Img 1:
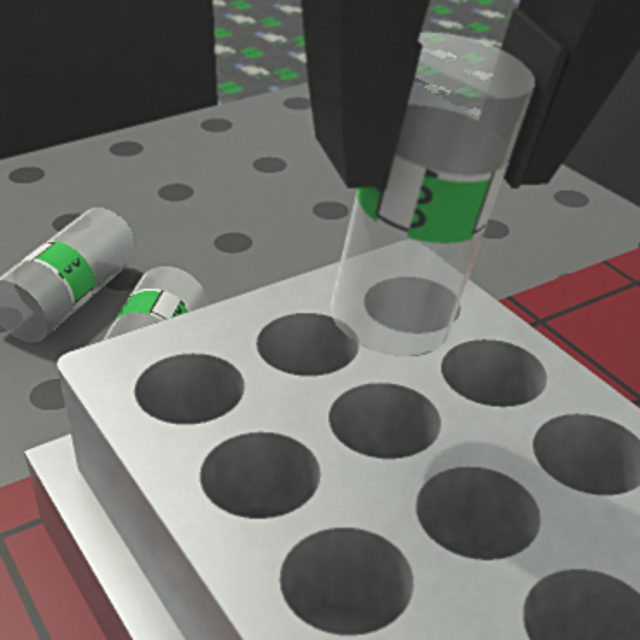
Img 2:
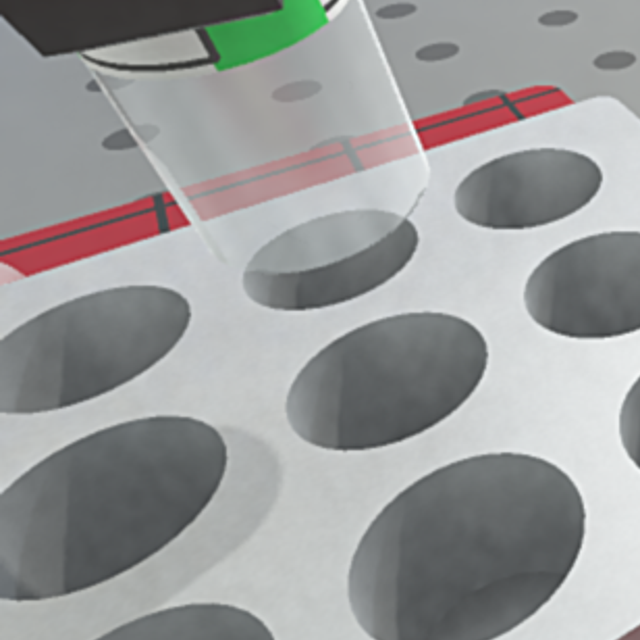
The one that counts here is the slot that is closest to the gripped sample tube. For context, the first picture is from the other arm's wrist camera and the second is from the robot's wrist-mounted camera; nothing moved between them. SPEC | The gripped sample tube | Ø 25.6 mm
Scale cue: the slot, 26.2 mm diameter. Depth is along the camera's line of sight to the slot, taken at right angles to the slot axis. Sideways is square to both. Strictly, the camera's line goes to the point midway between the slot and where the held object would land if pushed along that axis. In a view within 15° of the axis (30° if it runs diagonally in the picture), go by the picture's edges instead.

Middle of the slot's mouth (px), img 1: (384, 419)
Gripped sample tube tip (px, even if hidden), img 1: (389, 320)
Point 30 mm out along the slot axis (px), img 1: (394, 314)
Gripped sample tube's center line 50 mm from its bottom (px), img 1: (452, 100)
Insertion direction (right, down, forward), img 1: [-0.03, 0.76, 0.65]
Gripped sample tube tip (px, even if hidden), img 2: (323, 201)
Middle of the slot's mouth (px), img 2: (390, 375)
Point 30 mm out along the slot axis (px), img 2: (326, 201)
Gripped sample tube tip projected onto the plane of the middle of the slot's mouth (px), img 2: (385, 369)
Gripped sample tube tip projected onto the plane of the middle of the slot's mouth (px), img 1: (380, 422)
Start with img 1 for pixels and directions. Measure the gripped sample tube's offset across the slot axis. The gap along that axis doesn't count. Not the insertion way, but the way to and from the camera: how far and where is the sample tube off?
1.2 mm too close to the camera
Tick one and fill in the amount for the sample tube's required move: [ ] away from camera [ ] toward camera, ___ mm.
Away from camera, 1.2 mm
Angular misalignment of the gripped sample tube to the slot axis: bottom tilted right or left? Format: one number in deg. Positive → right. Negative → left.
-8.6
